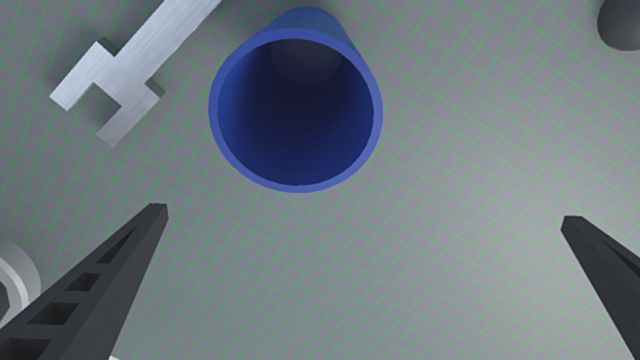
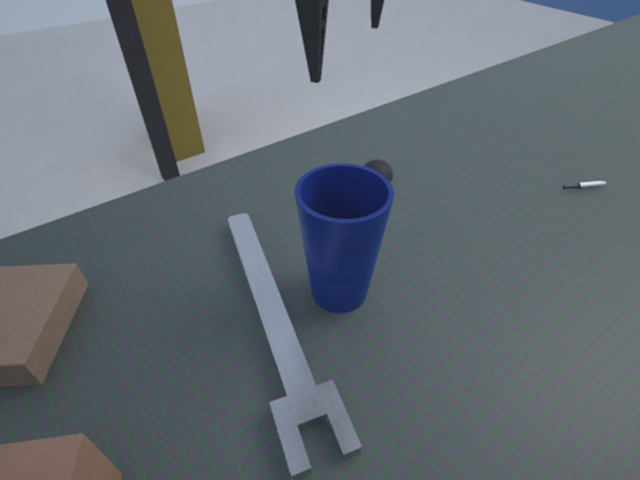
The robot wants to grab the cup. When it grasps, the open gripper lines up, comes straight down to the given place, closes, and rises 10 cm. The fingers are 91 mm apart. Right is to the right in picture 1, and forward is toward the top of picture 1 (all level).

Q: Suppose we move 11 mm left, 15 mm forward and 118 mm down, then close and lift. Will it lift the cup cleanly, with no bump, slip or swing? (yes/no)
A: no
